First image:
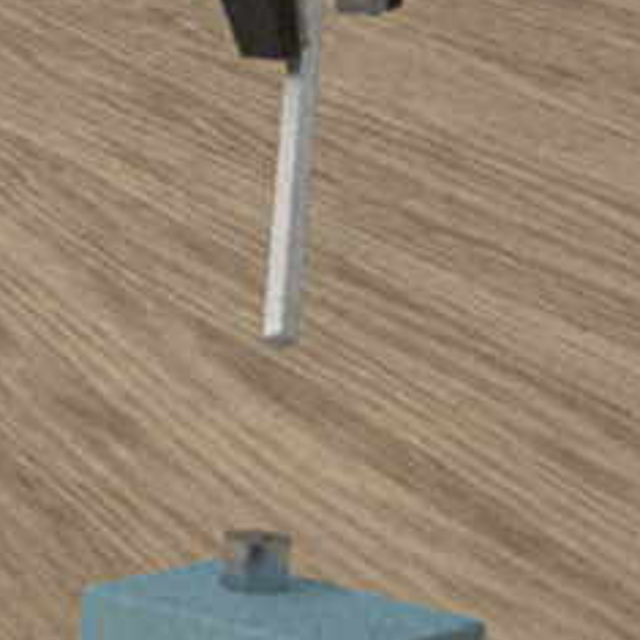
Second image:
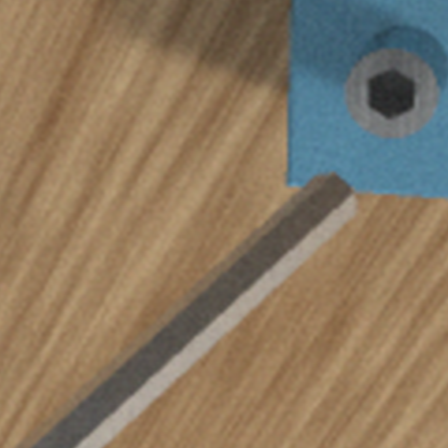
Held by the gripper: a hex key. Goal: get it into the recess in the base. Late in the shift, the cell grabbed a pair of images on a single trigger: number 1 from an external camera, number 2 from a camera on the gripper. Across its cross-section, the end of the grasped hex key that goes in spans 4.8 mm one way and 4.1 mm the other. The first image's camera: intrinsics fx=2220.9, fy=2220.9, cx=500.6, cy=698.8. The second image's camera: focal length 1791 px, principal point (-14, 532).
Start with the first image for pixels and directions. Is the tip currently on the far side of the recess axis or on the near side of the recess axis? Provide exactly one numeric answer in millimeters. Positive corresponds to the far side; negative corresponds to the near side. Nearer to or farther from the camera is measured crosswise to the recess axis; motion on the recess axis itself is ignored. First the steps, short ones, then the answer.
The first image: tip at (280, 343), recess at (258, 536)
The second image: tip at (339, 191), recess at (391, 94)
Let g be the gap along the axis, d the offset away from the first image's camera, and s the offset to the right in the first image
s ≈ 0.6 mm
In the first image it looks 24.7 mm out along the axis: 0.98 g + 0.2 d = 24.7
In the second image it looks 9.0 mm out along the axis: 0.38 g + 0.77 d - 0.52 s = 9.0
Solving: g = 25.3 mm, d = -0.4 mm
Final answer: -0.4
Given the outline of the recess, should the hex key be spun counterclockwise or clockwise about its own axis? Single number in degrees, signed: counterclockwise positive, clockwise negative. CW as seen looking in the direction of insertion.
2
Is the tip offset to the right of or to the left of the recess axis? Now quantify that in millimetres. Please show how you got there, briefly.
Tip at (280, 343), recess at (258, 536)
Gap along the axis ≈ 25.3 mm
Pushed straight in, it lands at (262, 537)
Its miss has a component of 4.3 px right
Scale that way ≈ 7.75 px/mm
Offset = 4.3 / 7.75 = 0.6 mm
Final answer: 0.6 mm right
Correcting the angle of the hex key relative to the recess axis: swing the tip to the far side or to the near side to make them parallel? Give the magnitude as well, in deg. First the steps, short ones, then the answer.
If it were straight, the hex key would be seen about 83° from end-on
It's seen about 118° from end-on
Its back end leans 118 - 83 = 35° to the far side, so its tip points to the near side
Final answer: 35° to the far side
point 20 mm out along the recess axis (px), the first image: (272, 383)
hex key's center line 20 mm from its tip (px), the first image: (291, 205)
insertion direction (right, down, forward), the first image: [-0.12, 0.96, 0.26]
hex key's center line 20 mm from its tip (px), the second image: (181, 335)
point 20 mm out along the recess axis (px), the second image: (350, 174)
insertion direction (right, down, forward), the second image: [0.35, -0.54, 0.76]
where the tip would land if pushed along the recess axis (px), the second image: (391, 87)
